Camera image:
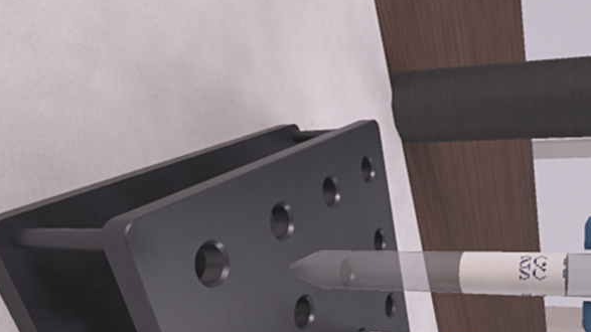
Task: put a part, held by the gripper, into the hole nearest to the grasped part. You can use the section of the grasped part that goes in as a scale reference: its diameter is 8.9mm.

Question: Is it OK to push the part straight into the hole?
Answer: Yes. It's lined up and straight, so slide it straight in.
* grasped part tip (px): (292, 268)
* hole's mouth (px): (212, 264)
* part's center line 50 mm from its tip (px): (495, 273)
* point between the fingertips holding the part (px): (583, 275)
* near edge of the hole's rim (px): (197, 263)
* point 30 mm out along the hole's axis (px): (317, 267)
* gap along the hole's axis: 23 mm
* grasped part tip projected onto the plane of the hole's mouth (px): (212, 265)
